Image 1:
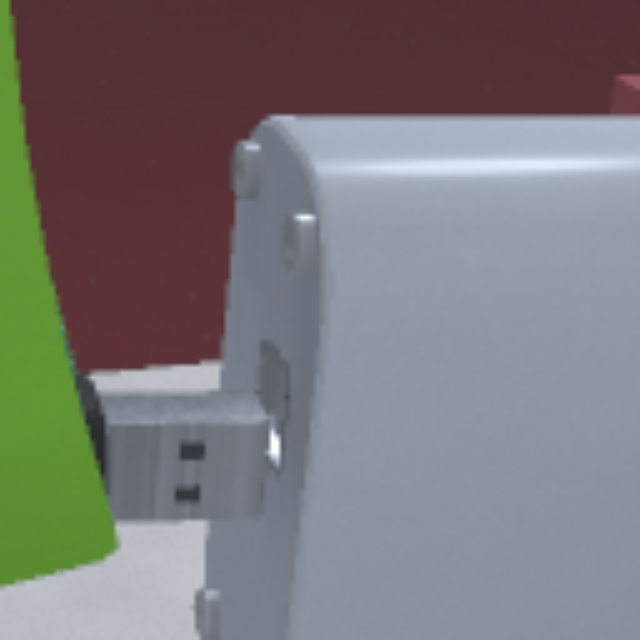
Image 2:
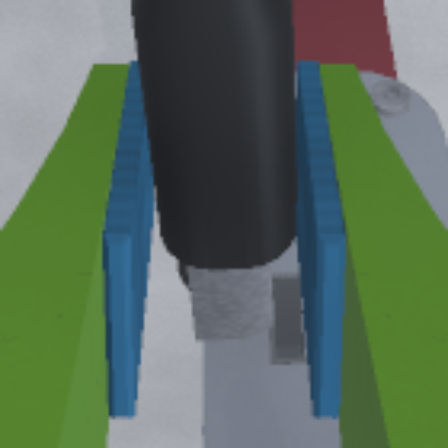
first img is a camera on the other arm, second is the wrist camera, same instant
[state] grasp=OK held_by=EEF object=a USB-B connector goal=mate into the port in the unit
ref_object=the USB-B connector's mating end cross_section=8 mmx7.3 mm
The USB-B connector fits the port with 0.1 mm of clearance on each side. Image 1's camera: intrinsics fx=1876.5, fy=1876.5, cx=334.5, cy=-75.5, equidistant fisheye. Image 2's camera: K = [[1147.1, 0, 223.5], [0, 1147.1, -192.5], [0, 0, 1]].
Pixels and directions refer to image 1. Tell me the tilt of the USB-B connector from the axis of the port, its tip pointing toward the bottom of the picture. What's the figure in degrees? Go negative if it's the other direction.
0
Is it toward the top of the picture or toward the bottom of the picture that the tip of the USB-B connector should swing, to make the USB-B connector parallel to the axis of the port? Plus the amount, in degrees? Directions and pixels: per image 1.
0°
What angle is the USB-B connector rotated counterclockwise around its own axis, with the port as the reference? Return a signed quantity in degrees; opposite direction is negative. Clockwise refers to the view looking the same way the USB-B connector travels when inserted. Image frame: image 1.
-1
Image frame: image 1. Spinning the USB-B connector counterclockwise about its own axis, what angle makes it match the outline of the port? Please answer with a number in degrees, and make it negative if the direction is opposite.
1
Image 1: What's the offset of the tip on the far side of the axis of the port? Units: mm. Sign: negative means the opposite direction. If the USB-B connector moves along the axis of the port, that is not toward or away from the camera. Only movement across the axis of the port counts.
-6.7
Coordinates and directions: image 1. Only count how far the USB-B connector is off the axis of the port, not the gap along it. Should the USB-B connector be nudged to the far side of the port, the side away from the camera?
Yes
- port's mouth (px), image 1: (271, 401)
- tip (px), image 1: (255, 446)
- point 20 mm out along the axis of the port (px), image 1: (12, 406)
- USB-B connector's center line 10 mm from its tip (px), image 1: (120, 449)
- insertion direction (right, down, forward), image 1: [0.96, 0.04, 0.29]
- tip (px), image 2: (234, 301)
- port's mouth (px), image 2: (313, 316)
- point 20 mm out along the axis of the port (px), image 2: (312, 183)
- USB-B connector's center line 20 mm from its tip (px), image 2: (224, 164)
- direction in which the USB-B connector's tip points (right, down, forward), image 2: [0.05, 0.83, 0.56]
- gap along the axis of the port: 3.1 mm
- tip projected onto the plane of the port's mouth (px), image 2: (236, 320)
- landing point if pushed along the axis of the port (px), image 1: (296, 444)
